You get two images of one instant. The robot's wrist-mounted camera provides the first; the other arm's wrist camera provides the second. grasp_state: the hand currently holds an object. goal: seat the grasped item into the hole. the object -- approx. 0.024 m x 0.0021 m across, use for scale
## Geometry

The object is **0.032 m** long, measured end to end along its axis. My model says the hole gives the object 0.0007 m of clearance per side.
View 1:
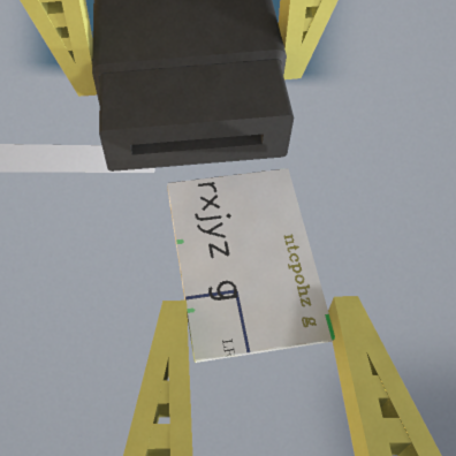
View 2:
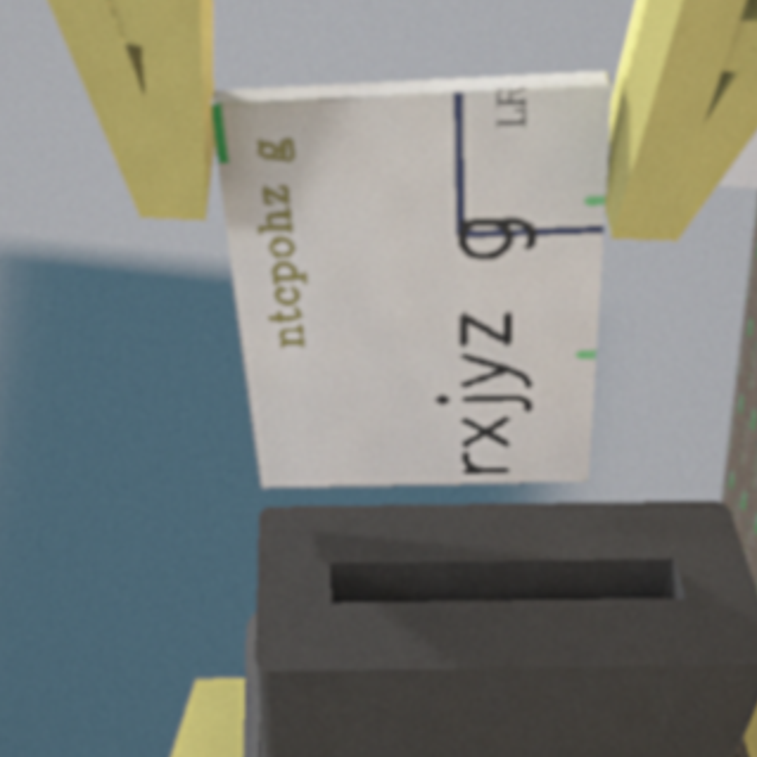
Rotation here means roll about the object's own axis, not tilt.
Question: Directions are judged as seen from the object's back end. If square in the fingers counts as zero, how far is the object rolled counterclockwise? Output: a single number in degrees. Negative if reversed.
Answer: -2

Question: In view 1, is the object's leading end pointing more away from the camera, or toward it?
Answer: Away

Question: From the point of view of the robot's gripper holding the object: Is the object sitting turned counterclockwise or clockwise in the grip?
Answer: Clockwise

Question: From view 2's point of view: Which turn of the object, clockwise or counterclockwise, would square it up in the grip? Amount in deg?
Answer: 2° counterclockwise
